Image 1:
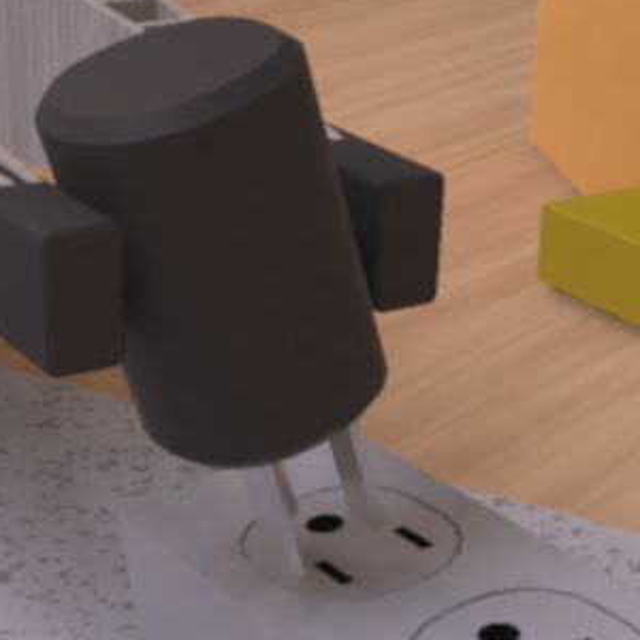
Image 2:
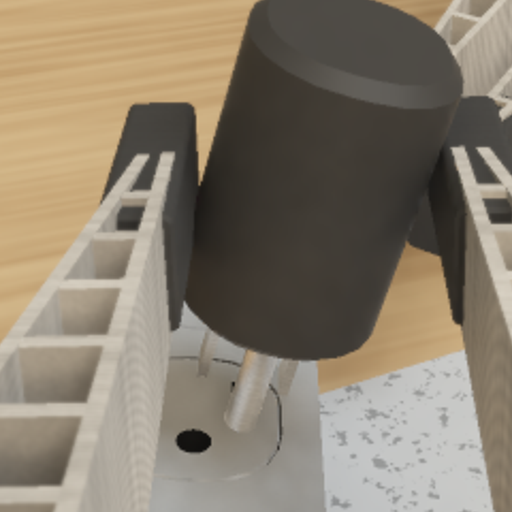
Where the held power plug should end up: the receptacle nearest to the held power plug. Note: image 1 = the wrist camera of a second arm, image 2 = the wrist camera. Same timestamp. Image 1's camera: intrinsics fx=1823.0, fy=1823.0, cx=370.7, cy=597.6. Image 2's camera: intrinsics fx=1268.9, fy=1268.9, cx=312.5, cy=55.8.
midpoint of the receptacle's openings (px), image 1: x=350, y=540
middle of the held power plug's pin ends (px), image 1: x=306, y=530
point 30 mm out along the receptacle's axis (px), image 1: x=331, y=328
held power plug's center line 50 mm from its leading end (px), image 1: x=195, y=170
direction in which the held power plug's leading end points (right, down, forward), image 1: [0.23, 0.79, 0.58]
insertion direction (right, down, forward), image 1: [0.07, 0.84, 0.53]
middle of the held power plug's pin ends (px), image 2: x=241, y=396
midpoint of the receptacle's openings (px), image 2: x=195, y=415
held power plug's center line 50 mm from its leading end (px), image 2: x=334, y=114
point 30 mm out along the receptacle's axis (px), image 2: x=210, y=245
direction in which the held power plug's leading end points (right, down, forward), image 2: [-0.27, 0.87, 0.41]
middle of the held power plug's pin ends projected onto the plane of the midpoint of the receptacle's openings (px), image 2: x=238, y=418
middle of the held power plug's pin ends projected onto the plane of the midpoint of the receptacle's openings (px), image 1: x=309, y=557
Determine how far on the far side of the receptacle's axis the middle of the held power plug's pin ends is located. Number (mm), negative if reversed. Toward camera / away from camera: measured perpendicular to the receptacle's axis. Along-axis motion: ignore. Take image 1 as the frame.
-3.5
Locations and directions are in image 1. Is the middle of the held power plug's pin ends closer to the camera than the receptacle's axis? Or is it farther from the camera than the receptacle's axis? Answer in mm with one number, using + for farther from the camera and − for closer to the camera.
-3.5
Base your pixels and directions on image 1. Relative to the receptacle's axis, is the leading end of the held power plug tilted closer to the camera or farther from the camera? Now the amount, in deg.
farther, 3.3 degrees
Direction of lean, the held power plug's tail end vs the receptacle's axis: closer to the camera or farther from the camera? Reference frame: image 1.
closer
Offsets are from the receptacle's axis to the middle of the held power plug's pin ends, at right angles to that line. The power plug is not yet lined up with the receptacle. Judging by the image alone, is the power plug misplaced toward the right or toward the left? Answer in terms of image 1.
Toward the left
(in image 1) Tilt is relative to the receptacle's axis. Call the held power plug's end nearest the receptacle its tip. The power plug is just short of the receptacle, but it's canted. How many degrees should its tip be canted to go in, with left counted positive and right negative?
+9.3°
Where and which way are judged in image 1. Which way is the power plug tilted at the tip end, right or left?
Right
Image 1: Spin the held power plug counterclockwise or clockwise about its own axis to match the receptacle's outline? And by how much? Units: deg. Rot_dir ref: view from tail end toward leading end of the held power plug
counterclockwise, 1.6 degrees
